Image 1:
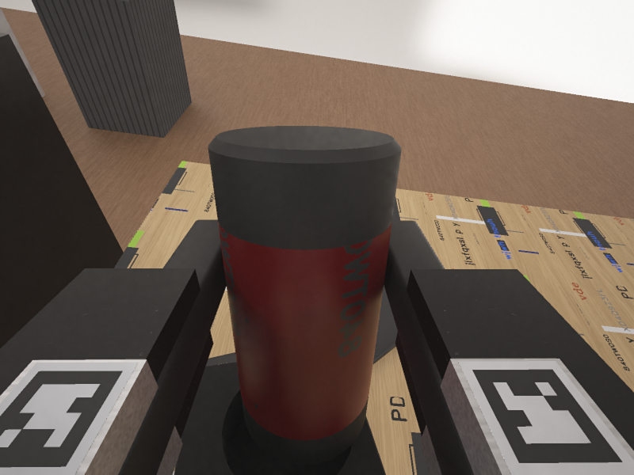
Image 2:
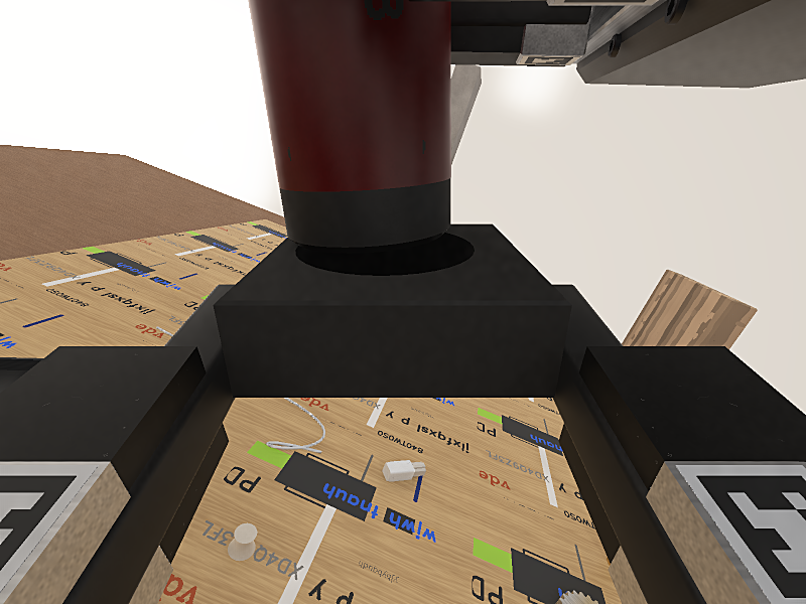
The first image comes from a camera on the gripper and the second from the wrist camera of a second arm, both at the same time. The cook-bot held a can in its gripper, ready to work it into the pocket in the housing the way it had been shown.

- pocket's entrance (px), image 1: (289, 419)
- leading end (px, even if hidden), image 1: (305, 401)
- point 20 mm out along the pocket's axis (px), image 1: (287, 384)
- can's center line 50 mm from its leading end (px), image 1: (305, 292)
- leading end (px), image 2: (370, 233)
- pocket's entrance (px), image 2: (385, 246)
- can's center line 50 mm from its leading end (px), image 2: (353, 22)
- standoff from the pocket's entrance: 2 mm
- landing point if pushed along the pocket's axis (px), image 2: (370, 239)
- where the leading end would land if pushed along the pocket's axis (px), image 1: (305, 404)

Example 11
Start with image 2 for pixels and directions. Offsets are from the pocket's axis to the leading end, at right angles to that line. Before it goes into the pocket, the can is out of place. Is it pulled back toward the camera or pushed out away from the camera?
Pushed out

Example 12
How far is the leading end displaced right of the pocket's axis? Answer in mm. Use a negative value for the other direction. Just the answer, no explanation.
-4

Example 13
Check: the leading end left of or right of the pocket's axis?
left

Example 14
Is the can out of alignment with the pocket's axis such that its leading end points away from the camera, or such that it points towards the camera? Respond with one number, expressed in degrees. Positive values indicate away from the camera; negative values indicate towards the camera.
-0.9

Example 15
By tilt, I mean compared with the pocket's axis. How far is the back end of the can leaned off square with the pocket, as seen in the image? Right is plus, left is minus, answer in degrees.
-2.8°

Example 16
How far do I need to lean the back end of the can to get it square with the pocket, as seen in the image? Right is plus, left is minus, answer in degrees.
2.8°

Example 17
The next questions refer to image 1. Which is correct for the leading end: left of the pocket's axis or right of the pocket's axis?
right

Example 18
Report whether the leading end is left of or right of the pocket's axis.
right

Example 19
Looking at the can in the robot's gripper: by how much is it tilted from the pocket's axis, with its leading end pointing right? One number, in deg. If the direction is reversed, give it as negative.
-0.4
